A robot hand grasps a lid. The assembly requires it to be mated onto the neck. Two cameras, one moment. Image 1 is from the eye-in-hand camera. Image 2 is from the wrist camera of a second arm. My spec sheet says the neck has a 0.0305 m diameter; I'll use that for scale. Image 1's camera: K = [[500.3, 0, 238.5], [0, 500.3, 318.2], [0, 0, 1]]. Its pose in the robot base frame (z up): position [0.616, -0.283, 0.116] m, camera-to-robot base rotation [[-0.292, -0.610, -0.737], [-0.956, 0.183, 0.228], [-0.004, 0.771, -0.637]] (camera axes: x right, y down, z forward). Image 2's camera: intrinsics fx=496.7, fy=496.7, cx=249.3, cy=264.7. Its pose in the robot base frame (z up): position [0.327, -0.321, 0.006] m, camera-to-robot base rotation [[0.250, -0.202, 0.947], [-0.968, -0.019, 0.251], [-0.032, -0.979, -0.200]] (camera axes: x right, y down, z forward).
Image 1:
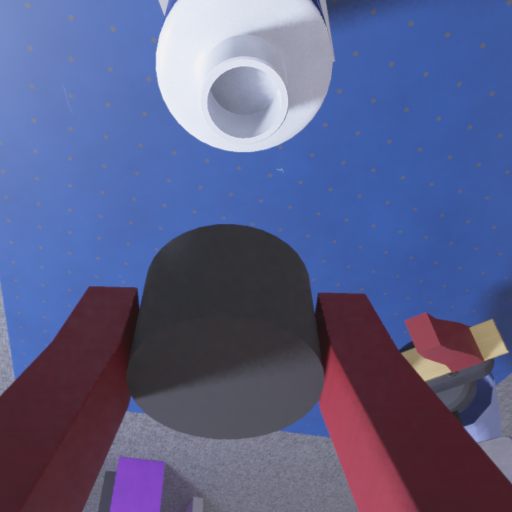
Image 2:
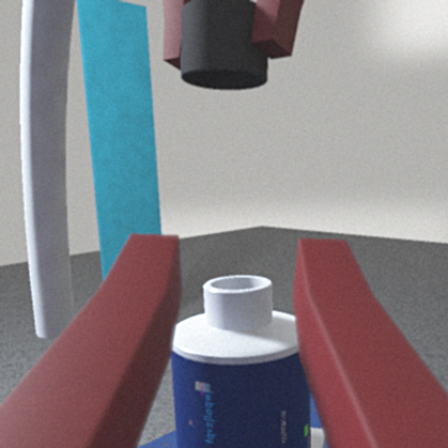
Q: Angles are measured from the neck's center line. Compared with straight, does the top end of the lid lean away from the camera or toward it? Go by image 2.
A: away
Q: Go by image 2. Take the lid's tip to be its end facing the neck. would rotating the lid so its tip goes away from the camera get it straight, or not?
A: yes
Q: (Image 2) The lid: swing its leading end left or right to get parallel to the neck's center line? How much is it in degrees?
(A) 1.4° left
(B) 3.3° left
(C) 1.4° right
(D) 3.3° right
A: D
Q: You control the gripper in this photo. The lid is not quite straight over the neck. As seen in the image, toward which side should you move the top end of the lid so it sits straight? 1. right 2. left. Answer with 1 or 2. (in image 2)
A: 2
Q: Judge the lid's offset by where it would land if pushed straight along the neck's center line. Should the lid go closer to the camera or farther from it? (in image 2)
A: Closer
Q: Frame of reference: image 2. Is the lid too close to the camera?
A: No.
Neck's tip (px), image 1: [244, 104]
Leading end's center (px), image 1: [228, 292]
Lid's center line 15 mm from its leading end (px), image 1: [226, 341]
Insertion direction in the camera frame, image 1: [0.00, -0.77, 0.64]
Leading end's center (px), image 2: [224, 80]
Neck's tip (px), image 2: [237, 283]
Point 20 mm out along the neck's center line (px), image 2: [236, 239]
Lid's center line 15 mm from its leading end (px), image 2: [225, 43]
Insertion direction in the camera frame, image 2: [0.03, 0.98, 0.20]
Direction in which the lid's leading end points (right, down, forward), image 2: [-0.02, 0.99, 0.12]
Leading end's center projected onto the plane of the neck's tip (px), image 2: [232, 281]
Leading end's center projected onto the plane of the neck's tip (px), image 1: [232, 99]
